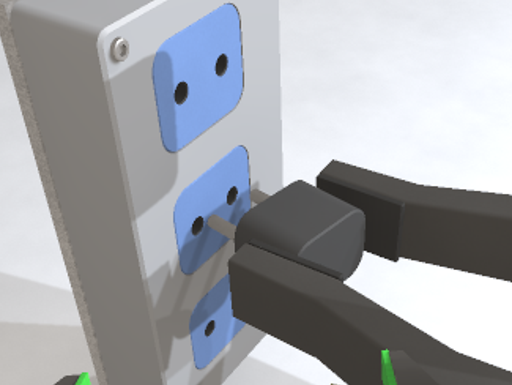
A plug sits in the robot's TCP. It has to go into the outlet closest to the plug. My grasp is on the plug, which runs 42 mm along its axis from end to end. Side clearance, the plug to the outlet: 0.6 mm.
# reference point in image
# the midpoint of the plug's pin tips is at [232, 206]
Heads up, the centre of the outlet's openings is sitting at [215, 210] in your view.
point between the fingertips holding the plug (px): [285, 235]
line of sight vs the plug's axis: 53°
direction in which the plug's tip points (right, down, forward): [-0.76, -0.48, 0.44]
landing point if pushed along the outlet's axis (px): [226, 204]
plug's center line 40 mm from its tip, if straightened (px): [339, 246]
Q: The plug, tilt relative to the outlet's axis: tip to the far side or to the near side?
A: far side
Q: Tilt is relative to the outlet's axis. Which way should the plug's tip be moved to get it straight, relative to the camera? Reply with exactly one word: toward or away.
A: toward
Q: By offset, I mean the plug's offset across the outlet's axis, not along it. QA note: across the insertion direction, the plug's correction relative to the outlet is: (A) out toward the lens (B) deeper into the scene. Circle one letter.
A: A
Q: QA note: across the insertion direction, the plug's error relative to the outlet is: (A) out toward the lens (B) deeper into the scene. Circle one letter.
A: B
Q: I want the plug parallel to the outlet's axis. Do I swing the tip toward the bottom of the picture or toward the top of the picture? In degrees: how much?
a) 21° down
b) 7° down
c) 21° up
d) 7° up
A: b
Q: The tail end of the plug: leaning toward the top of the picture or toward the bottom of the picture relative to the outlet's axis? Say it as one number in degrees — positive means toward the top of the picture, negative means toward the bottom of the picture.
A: -7
